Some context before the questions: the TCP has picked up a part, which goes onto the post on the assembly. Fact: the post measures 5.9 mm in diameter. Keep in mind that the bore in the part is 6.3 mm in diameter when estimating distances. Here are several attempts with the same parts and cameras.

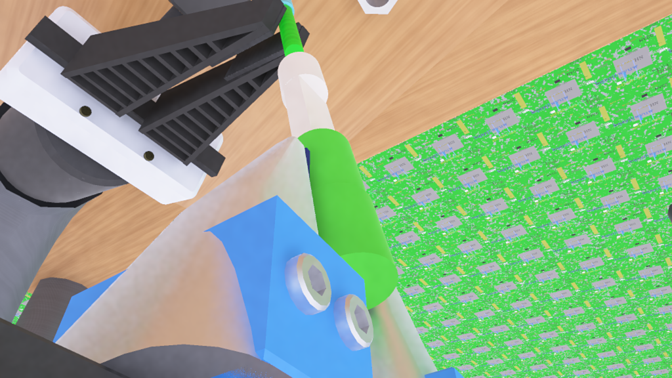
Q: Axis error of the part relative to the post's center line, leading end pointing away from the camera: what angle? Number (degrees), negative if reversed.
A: 0.0
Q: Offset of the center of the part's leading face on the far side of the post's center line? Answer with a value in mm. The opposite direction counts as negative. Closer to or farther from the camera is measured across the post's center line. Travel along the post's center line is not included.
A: 0
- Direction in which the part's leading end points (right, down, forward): [-0.17, -0.62, 0.77]
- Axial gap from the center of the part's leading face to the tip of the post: 13 mm

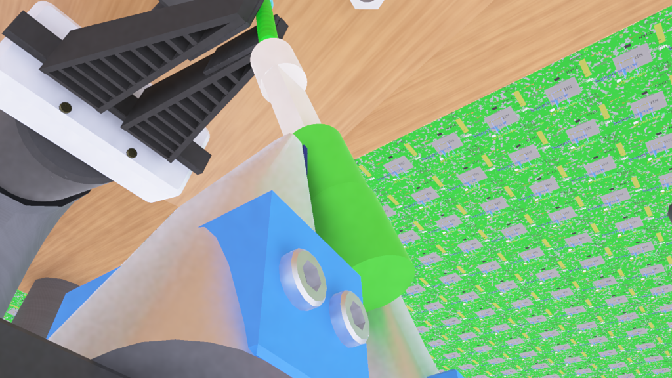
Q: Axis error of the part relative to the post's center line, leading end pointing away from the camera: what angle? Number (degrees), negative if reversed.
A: -5.1
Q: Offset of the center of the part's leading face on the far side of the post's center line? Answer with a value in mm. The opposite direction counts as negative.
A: -1
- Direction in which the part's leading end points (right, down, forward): [-0.30, -0.66, 0.69]
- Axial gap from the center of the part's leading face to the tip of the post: 12 mm

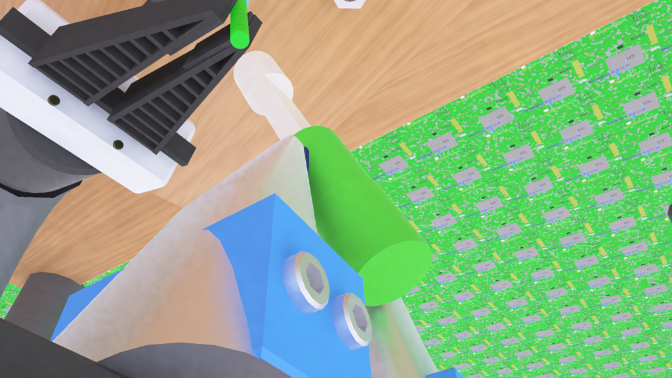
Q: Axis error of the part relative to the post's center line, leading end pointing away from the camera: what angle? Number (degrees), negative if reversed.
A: -0.6
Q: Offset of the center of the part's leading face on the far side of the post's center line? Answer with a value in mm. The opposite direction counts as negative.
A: -1
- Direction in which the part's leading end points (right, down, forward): [-0.41, -0.59, 0.70]
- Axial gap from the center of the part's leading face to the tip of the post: 25 mm

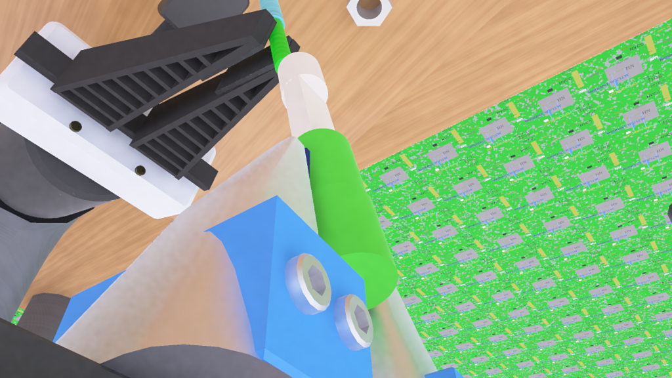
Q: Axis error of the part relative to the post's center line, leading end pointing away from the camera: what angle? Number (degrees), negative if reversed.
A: -1.1
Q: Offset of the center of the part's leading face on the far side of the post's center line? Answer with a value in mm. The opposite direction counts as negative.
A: -2
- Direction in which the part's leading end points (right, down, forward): [-0.17, -0.62, 0.77]
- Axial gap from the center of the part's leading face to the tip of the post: 10 mm

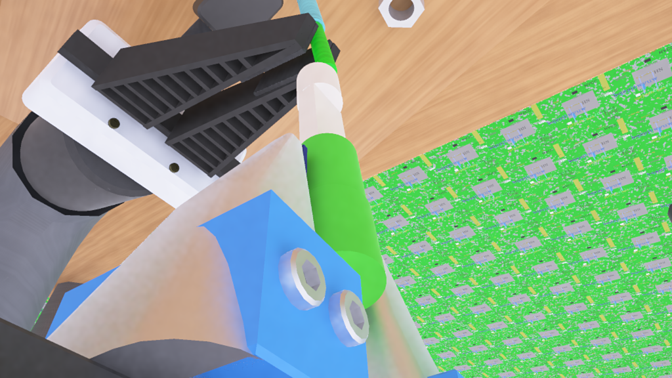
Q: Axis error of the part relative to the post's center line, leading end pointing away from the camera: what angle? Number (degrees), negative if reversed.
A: 2.7
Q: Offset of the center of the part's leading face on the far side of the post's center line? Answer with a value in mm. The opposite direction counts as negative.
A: -2
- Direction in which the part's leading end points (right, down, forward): [-0.08, -0.59, 0.80]
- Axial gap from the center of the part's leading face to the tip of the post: 8 mm

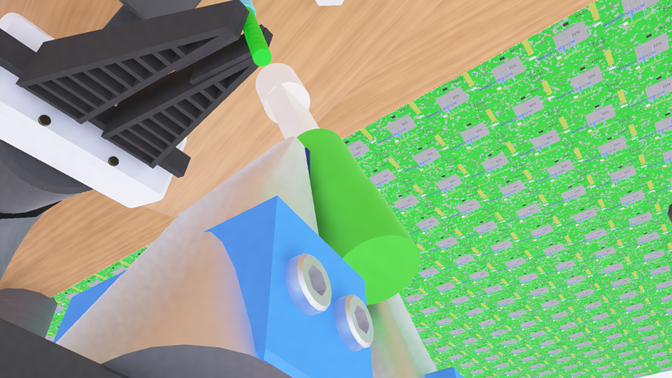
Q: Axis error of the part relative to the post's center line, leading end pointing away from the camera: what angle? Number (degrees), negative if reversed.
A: 4.7
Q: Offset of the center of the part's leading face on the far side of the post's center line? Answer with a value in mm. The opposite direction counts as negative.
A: 0
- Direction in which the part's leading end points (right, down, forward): [-0.30, -0.55, 0.78]
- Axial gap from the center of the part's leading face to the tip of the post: 18 mm

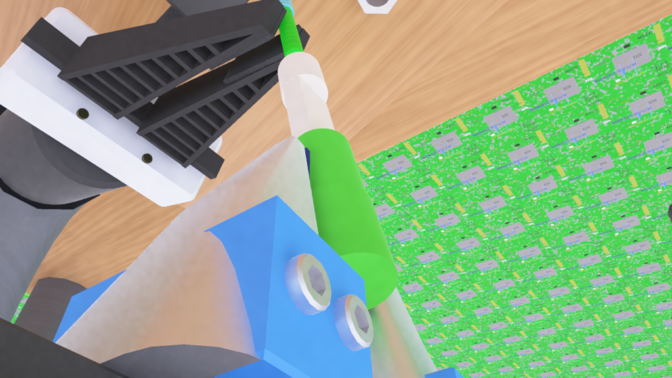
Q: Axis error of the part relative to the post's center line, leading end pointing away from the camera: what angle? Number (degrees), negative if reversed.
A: 0.4
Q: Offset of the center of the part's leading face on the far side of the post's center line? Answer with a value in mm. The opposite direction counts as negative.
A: 0
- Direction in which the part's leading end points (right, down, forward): [-0.17, -0.62, 0.77]
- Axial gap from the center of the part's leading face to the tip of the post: 10 mm

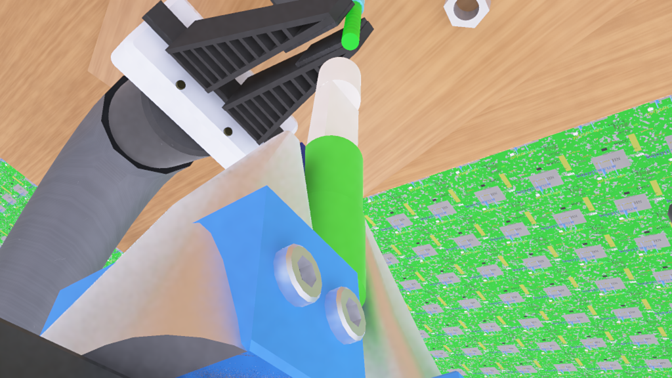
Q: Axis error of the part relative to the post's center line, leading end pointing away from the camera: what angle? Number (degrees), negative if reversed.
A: -1.8
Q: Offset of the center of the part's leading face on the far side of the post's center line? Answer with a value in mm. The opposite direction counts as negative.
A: 0
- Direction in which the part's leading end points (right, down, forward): [0.05, -0.63, 0.78]
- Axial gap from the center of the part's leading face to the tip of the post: 29 mm
